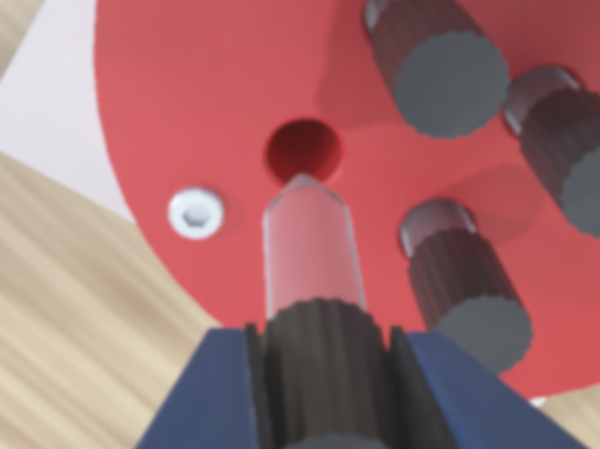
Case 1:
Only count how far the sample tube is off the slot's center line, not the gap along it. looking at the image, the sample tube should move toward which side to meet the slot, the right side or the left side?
the right side
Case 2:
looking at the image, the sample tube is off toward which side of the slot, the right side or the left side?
the left side
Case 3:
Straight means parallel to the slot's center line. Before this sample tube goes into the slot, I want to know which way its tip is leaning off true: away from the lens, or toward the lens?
Toward the lens
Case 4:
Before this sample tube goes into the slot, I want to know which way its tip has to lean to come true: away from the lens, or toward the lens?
Away from the lens
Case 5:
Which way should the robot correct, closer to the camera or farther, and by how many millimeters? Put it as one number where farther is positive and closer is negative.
+4 mm
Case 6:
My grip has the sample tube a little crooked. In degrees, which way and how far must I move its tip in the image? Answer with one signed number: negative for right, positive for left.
3°
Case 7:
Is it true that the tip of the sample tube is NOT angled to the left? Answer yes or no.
yes
